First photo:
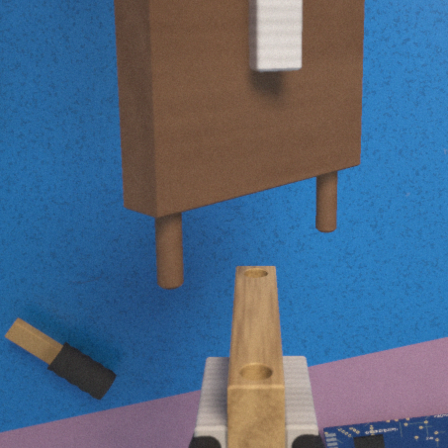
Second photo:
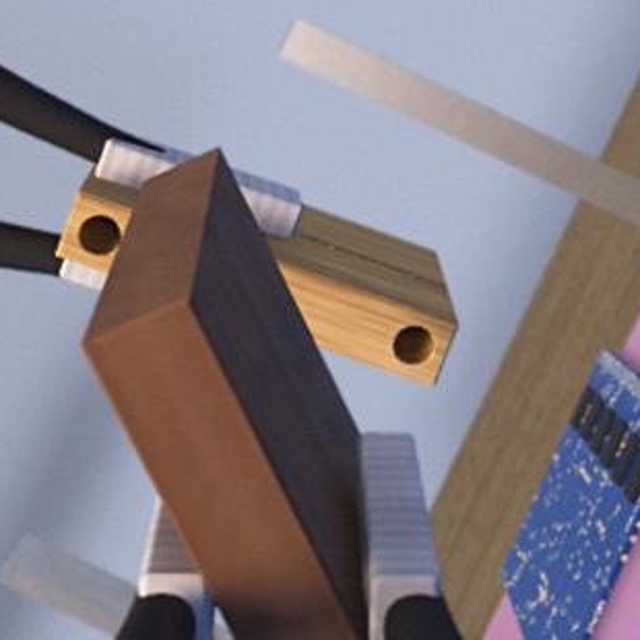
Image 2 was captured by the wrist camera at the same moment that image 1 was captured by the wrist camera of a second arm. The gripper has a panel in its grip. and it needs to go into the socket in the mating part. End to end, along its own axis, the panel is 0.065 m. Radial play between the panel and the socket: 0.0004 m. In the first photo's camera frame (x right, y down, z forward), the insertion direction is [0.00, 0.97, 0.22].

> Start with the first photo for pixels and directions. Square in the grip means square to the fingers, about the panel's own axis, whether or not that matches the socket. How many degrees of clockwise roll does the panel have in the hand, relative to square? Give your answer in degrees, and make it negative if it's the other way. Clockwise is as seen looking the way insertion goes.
-26

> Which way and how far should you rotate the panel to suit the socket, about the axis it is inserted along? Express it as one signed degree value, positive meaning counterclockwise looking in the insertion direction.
+45°

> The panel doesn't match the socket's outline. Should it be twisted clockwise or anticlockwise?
anticlockwise

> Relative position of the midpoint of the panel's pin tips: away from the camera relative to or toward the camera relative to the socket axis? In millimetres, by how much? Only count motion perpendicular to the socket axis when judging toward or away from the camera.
4 mm away

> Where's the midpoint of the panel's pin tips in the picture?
(257, 255)

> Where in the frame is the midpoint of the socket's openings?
(255, 314)

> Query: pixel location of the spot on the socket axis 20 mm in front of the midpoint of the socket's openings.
(255, 215)

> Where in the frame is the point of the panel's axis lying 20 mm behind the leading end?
(256, 155)

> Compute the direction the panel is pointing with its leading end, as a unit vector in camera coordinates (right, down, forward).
[0.00, 0.98, 0.21]

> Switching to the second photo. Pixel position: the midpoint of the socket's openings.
(258, 291)

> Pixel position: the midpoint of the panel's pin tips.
(287, 332)

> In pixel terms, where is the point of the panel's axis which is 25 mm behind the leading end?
(288, 415)

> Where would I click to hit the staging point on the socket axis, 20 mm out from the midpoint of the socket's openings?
(253, 346)

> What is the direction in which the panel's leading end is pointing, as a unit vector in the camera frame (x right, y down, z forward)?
[-0.03, -0.15, 0.99]

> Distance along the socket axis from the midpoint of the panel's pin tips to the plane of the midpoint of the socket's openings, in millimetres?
11 mm

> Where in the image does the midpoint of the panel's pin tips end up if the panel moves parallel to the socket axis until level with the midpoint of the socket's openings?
(288, 303)

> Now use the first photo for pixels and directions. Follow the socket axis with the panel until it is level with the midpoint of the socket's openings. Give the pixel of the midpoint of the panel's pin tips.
(257, 305)
